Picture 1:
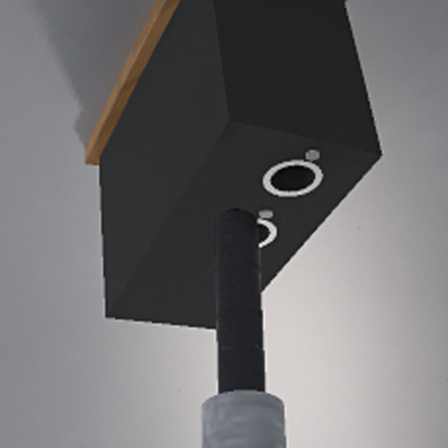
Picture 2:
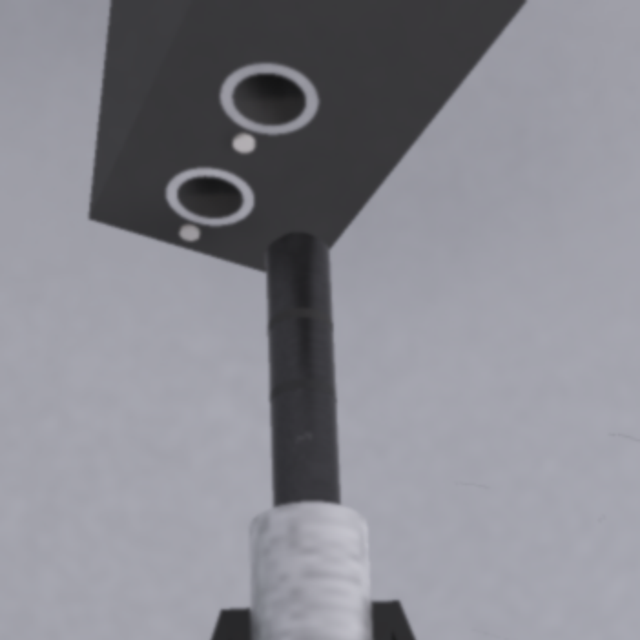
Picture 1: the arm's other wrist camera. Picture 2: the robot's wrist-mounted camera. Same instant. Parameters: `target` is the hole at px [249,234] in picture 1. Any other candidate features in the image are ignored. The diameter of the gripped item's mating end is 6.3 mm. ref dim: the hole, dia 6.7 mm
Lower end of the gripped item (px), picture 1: (235, 217)
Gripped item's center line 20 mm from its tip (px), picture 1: (240, 339)
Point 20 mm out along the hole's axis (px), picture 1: (263, 344)
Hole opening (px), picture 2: (269, 99)
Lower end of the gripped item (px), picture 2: (297, 246)
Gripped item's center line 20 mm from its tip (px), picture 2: (304, 429)
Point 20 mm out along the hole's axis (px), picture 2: (258, 293)
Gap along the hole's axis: 5.7 mm
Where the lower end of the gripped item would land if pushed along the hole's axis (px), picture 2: (299, 196)
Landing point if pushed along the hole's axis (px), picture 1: (231, 186)

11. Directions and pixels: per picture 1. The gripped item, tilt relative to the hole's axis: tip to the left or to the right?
Right

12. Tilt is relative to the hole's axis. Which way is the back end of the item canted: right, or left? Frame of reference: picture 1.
It's canted left.

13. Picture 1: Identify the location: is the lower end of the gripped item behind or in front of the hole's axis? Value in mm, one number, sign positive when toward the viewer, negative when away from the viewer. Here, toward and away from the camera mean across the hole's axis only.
13.4

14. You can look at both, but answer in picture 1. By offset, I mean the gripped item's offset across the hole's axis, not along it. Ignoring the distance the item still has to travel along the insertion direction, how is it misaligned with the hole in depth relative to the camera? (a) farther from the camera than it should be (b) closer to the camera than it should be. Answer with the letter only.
b
